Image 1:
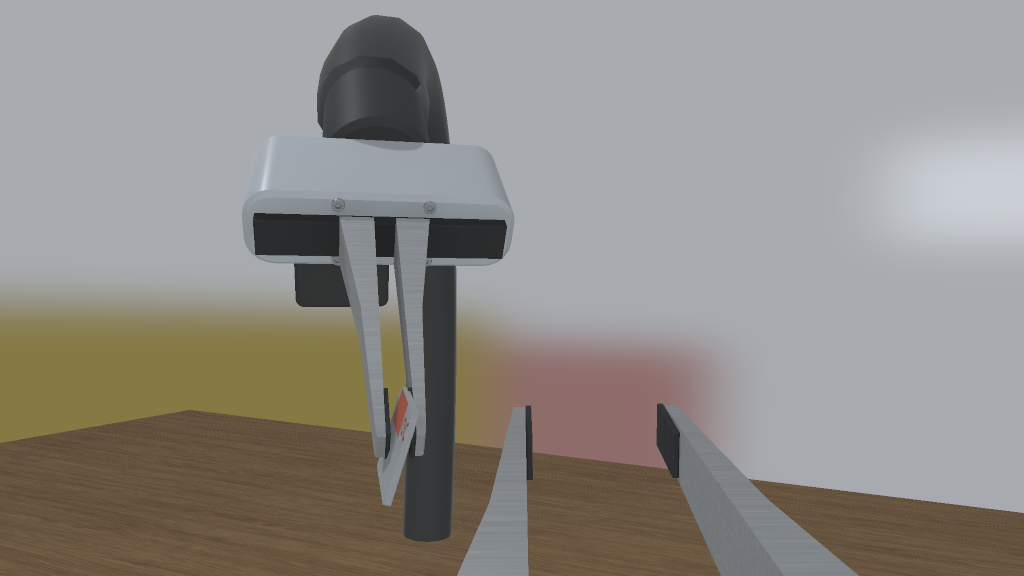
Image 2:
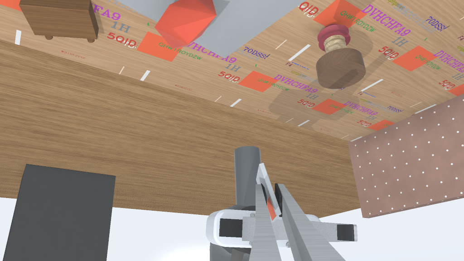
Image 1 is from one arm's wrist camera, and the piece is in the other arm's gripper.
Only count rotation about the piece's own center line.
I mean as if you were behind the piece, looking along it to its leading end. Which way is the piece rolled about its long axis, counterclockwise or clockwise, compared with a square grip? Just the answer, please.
counterclockwise

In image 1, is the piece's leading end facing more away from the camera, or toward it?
toward

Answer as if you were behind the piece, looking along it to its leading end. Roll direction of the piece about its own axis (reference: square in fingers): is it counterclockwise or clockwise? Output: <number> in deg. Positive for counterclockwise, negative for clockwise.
16.5

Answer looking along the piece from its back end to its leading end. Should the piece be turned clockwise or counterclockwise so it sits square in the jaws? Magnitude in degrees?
clockwise, 16.5 degrees
